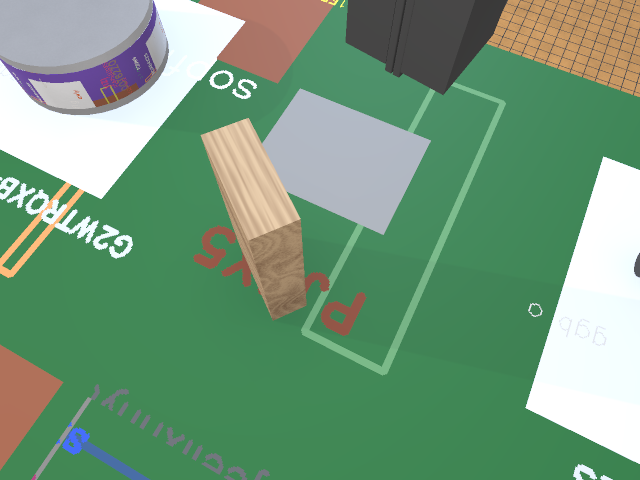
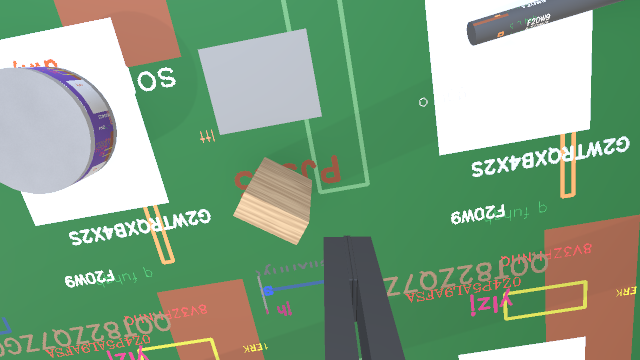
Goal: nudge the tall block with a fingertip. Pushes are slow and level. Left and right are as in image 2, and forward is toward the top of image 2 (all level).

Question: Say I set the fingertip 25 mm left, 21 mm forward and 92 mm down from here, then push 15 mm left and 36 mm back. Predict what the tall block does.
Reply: It starts to tip over.
